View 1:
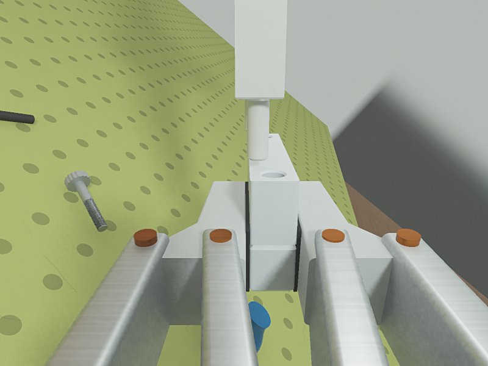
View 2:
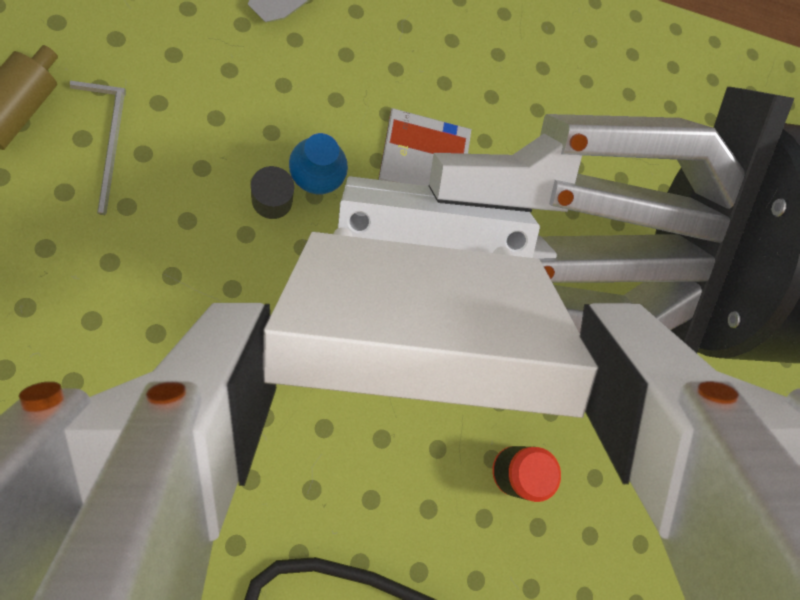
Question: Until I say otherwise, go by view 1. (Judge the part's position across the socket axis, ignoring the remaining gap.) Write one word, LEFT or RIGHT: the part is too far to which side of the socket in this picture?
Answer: LEFT

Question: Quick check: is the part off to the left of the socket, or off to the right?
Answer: It's off to the left.

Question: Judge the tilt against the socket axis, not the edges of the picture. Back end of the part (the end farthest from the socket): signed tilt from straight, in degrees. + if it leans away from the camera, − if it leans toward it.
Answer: 1.8°

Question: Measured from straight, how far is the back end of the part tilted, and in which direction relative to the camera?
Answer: 1.8°, away from the camera

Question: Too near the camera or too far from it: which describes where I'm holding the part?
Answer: Too far from it.

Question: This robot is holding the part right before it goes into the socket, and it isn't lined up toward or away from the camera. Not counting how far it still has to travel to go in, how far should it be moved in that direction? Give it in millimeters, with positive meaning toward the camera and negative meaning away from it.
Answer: +4 mm

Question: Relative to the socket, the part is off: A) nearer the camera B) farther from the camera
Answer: B
